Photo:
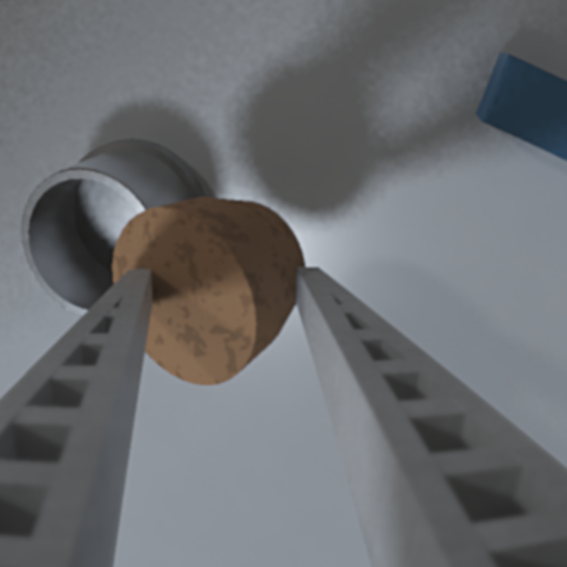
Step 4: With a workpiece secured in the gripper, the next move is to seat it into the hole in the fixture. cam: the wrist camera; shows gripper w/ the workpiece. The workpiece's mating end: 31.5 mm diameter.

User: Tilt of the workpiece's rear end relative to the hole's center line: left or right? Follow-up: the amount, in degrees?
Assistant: 21° left
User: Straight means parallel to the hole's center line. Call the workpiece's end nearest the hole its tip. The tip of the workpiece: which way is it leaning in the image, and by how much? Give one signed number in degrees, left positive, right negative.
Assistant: -21°
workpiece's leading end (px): (253, 260)
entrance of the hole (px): (86, 247)
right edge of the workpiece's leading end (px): (305, 275)
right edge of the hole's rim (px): (150, 254)
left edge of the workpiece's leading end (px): (205, 246)
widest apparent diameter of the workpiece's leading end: 123 px
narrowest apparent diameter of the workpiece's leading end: 93 px
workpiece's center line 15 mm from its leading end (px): (205, 285)
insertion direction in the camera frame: [0.32, -0.30, 0.90]
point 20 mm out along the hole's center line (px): (40, 277)
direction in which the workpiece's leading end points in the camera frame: [0.64, -0.28, 0.72]
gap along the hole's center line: 4.6 mm
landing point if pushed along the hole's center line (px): (258, 253)
